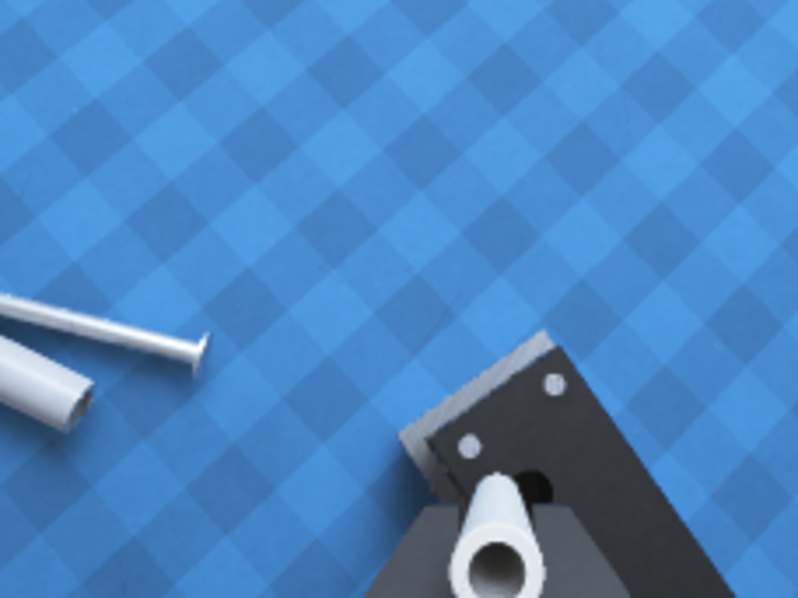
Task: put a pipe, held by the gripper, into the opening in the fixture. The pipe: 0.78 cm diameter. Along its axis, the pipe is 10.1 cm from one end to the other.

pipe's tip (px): [496, 497]
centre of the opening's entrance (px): [530, 493]
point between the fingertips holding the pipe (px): [497, 514]
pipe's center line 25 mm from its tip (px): [496, 508]
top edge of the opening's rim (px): [530, 469]
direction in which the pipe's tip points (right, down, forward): [0.00, 0.27, 0.96]
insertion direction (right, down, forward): [-0.09, 0.27, 0.96]
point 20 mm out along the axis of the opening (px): [545, 500]
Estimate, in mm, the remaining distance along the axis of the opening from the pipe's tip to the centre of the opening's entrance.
Can't tell exactly when looking along the axis: about 3 to 25 mm. A look from the side would help.
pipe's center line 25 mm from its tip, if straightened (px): [512, 507]
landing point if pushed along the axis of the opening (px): [491, 494]
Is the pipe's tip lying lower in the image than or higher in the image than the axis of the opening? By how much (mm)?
0.1 mm lower
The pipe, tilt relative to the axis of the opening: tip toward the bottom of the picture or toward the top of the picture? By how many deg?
0°
